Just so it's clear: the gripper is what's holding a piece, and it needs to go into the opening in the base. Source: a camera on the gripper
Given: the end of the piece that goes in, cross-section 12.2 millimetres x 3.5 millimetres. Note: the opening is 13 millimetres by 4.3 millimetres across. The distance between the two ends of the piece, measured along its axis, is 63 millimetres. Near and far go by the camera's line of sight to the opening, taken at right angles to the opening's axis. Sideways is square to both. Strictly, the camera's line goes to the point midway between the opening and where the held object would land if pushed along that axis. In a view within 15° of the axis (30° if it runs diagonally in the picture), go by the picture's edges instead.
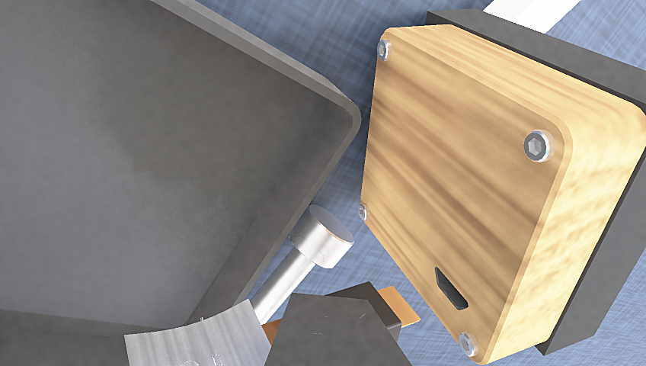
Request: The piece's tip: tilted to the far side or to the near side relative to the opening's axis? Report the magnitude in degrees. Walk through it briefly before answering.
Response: Tip at (405, 306)
30 mm back along its center line: (296, 345)
If it were straight, that would be at (292, 341)
The difference has a component of 2.6 px to the near side
At about 0.96 px/mm, that's 2.6 / 0.96 = 2.7 mm
Its back end leans asin(2.7 / 30) = 5° that way, so its tip points to the far side
Answer: far side, 5°
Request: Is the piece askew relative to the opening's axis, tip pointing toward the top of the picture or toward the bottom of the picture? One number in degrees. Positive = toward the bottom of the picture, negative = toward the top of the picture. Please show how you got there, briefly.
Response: Tip at (405, 306)
30 mm back along its center line: (296, 345)
If it were straight, that would be at (292, 341)
The difference has a component of 4.6 px toward the bottom of the picture
At about 4.67 px/mm, that's 4.6 / 4.67 = 1.0 mm
Its back end leans asin(1.0 / 30) = 2° that way, so its tip points toward the top of the picture
Answer: -2
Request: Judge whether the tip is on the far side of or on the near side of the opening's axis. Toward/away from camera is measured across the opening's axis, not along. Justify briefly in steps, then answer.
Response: Tip at (405, 306), opening at (449, 290)
Gap along the axis ≈ 10.6 mm
Pushed straight in, it lands at (440, 295)
Its miss has a component of 10.5 px to the far side
Scale that way ≈ 2.07 px/mm
Offset = 10.5 / 2.07 = 5.1 mm
Answer: far side
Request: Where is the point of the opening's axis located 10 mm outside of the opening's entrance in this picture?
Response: (415, 301)
